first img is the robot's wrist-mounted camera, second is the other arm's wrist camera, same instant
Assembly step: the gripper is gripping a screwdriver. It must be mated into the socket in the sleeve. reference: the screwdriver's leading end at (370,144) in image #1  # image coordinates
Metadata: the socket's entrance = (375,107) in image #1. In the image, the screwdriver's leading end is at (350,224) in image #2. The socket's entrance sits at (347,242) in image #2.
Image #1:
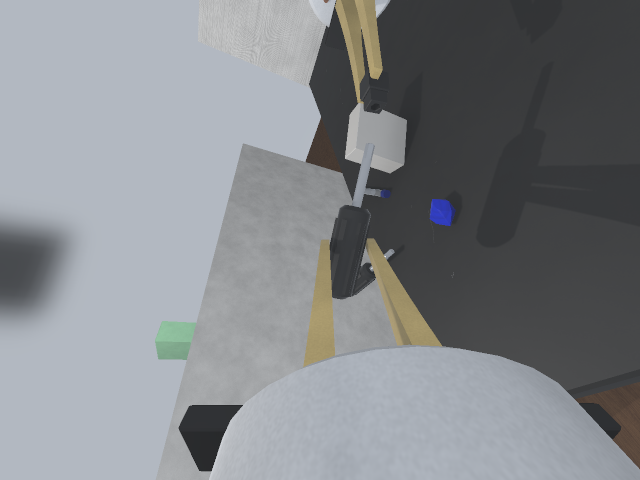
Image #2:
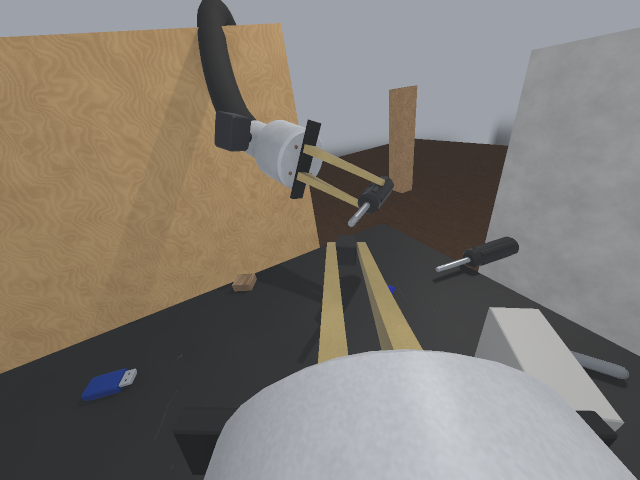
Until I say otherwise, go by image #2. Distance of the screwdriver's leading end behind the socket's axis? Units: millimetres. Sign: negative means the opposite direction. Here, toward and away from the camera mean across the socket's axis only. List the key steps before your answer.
Image #2: tip at (350,224), socket at (347,242)
Image #1: tip at (370,144), socket at (375,107)
Let g be the gap along the axis, d the offset away from image #2's camera, and s the offset to the right in image #2
s ≈ 1.3 mm
In image #2 it looks 16.1 mm out along the axis: 0.42 g - 0.91 d + 0.01 s = 16.1
In image #1 it looks 21.2 mm out along the axis: 0.78 g + 0.28 d + 0.55 s = 21.2
Solving: g = 28.0 mm, d = -4.8 mm
So: -4.8
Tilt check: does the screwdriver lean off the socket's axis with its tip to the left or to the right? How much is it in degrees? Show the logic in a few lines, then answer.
Tip at (350,224)
50 mm back along its center line: (369,202)
If it were straight, that would be at (352,207)
The difference has a component of 16.2 px to the right
At about 0.96 px/mm, that's 16.2 / 0.96 = 16.9 mm
Its rear end leans asin(16.9 / 50) = 20° that way, so its tip points to the left
So: left, 20°
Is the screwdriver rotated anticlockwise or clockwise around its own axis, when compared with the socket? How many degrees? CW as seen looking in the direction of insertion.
Unclear from this view: probably between 11° clockwise and 18° anticlockwise. A closer look or another angle would help.
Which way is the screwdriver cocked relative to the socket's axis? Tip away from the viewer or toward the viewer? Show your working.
Tip at (350,224)
50 mm back along its center line: (369,202)
If it were straight, that would be at (352,207)
The difference has a component of 7.6 px toward the viewer
At about 0.93 px/mm, that's 7.6 / 0.93 = 8.2 mm
Its rear end leans asin(8.2 / 50) = 9° that way, so its tip points away from the viewer
So: away
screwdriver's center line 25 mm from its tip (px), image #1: (362,181)
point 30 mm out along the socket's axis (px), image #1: (378,146)
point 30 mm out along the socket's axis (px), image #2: (348,228)
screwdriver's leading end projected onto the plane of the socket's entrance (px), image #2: (349,236)
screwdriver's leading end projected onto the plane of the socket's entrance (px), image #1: (368,107)
